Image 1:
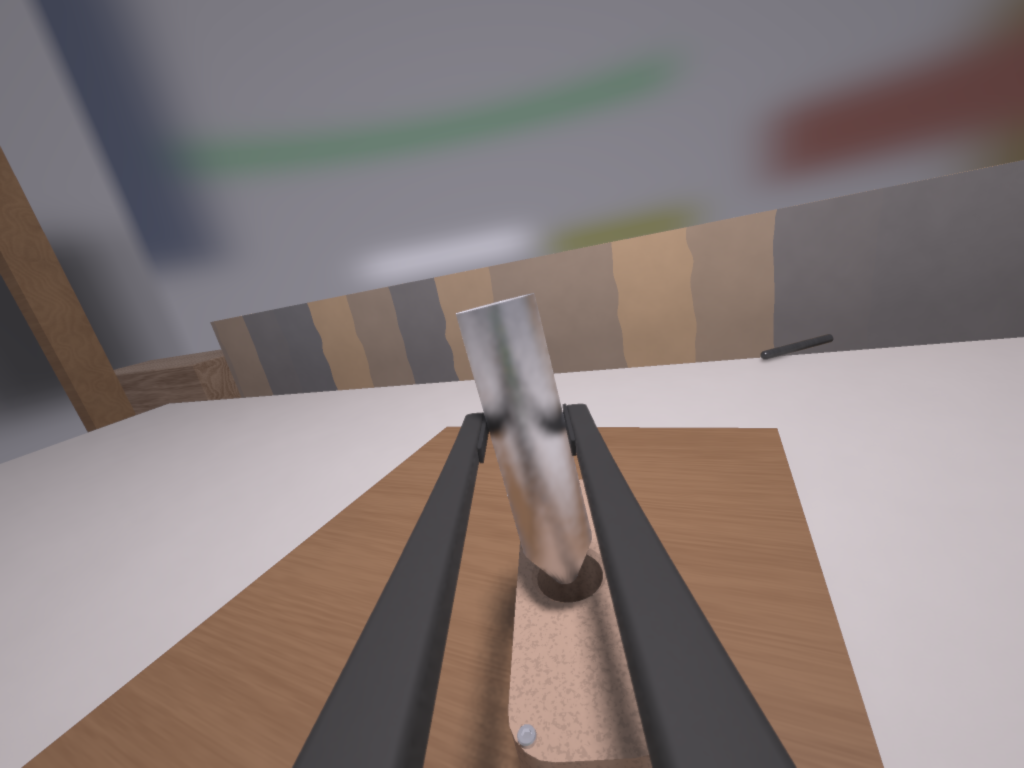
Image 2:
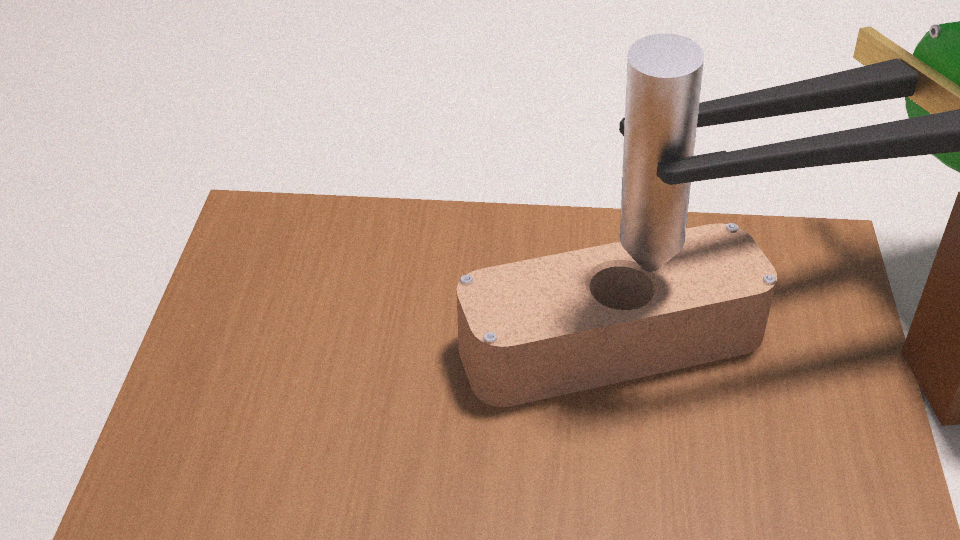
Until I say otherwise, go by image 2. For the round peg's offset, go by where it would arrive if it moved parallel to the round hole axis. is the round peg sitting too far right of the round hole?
yes

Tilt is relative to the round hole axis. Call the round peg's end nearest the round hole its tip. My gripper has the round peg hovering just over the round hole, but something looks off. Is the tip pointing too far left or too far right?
Too far right.

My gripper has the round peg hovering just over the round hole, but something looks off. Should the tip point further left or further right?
Further left.

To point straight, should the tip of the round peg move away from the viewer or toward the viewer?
toward

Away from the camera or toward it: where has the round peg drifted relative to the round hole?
Away from it

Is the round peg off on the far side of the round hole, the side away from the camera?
Yes
